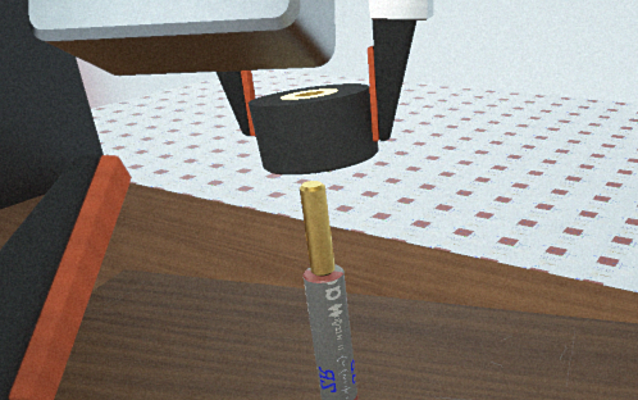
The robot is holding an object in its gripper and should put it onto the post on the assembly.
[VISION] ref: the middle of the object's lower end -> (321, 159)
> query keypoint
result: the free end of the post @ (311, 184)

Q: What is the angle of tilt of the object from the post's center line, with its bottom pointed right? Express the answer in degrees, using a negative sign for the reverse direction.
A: 4
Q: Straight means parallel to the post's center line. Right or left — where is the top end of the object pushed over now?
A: It is pushed over to the left.
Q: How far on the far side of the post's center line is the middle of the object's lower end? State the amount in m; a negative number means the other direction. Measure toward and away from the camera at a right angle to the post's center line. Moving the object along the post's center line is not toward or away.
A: -0.0058
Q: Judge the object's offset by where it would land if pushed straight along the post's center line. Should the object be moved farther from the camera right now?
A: Yes
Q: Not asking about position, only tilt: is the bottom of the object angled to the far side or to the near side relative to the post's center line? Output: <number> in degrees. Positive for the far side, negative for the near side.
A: -5
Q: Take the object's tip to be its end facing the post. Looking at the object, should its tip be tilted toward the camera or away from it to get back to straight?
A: away
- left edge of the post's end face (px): (301, 185)
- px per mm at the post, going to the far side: 1.0
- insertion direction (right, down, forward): [0.02, 0.88, 0.47]
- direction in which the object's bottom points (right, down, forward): [0.11, 0.91, 0.41]
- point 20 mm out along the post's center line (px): (304, 127)
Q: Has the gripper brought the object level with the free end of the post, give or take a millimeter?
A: no
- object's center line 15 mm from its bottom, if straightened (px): (316, 114)
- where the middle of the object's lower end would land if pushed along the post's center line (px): (325, 188)
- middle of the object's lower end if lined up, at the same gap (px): (308, 155)
